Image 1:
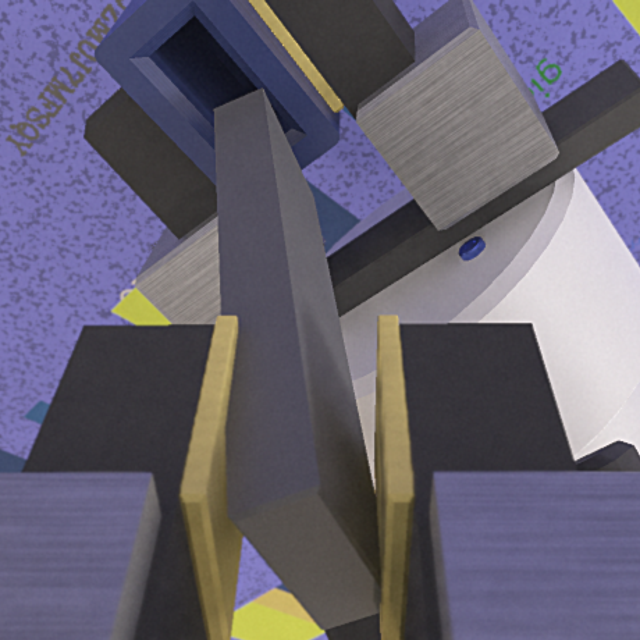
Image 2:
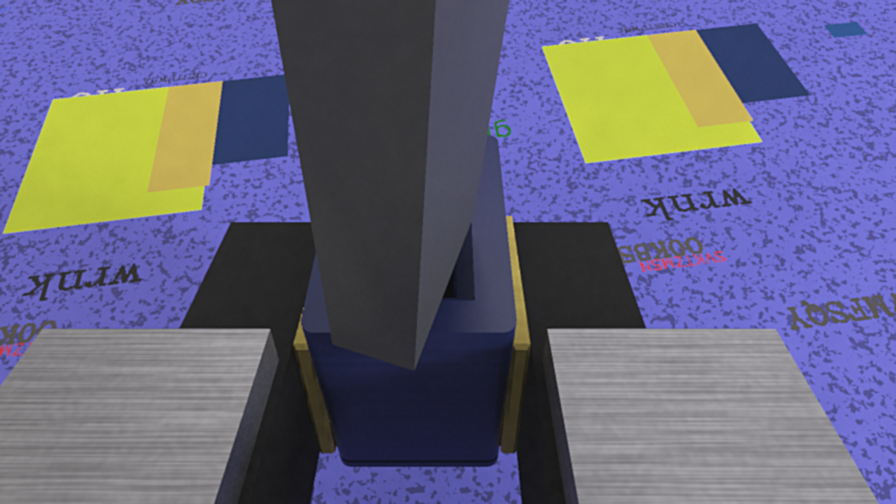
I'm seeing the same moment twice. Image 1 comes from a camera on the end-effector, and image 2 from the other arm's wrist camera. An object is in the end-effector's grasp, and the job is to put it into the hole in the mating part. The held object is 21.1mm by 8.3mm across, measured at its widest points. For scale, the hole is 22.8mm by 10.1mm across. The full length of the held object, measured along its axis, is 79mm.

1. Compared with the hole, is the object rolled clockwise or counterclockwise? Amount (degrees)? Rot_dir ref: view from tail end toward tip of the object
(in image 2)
clockwise, 17.1°
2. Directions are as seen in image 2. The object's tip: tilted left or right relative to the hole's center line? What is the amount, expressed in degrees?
left, 3.5°
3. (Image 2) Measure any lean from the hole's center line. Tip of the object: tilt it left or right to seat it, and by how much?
Right by 3.5°
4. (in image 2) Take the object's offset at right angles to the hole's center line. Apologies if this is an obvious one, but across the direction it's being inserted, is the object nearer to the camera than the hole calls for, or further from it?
nearer
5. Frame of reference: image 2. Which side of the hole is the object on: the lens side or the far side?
the lens side
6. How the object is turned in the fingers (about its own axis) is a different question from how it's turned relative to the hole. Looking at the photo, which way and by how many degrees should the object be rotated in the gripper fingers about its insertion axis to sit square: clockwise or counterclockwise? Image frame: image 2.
clockwise, 20.3°
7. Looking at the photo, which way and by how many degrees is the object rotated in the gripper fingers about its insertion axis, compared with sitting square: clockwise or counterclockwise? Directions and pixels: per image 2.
counterclockwise, 20.3°
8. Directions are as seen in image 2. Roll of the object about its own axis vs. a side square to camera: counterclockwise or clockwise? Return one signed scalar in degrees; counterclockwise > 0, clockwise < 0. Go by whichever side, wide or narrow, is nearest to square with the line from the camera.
-18.0
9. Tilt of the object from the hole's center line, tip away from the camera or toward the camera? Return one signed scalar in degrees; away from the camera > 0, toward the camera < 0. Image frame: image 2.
+7.6
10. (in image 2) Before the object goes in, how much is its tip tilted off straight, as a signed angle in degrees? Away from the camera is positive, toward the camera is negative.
+7.6°
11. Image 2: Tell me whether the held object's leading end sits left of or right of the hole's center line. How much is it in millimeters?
left, 1.0 mm
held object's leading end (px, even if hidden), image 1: (265, 153)
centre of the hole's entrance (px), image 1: (220, 97)
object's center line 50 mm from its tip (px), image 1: (292, 355)
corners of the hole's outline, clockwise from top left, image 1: (146, 60), (192, 18), (291, 133), (245, 168)
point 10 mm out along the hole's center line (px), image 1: (212, 123)
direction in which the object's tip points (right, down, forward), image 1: [-0.12, -0.66, 0.74]
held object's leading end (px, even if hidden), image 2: (410, 275)
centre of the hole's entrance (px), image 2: (415, 216)
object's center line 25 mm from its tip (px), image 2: (416, 78)
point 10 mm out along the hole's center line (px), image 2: (411, 148)
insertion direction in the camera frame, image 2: [0.00, 0.70, 0.71]
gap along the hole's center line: 1.5 mm
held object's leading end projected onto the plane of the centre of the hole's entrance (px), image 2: (410, 284)
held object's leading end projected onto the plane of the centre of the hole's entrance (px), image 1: (266, 149)
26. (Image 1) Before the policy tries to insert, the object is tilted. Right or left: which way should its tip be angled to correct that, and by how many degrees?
Right, 8.3 degrees
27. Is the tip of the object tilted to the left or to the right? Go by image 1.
The tip is tilted to the left.
